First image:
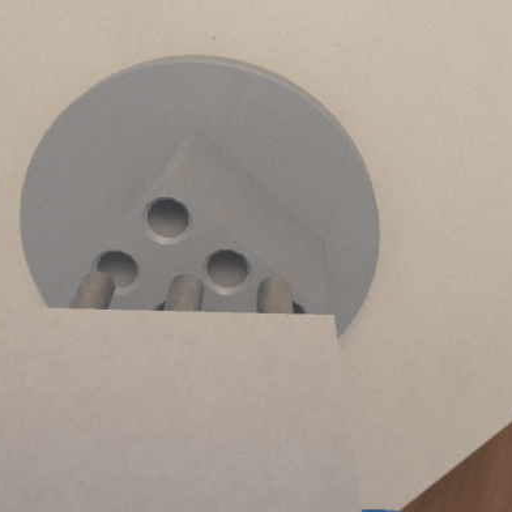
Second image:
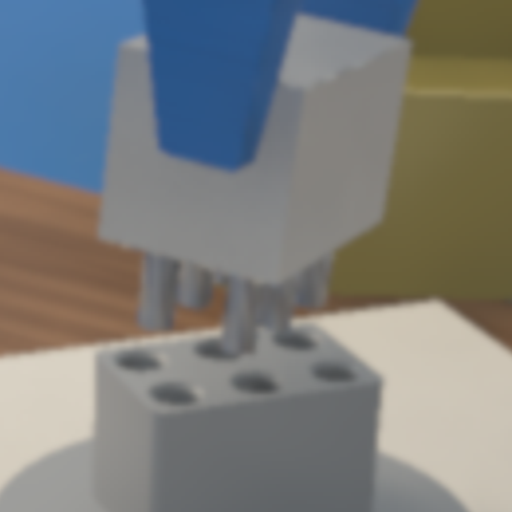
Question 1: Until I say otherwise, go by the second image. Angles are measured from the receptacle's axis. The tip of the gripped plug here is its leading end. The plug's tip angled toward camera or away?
toward

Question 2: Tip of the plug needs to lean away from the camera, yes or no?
Yes

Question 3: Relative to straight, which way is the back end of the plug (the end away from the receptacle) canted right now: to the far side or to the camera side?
Far side

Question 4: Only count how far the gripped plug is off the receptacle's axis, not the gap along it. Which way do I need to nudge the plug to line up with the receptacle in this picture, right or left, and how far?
Right, 1.1 mm

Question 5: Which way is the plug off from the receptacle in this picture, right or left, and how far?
Left, 1.1 mm

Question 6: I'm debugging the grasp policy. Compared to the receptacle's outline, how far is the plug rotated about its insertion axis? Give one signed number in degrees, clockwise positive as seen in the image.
-40.3°

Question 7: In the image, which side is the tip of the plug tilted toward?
Left

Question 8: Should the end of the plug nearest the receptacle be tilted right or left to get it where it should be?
right

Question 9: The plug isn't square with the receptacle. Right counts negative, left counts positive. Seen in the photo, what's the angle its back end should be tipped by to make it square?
4.6°
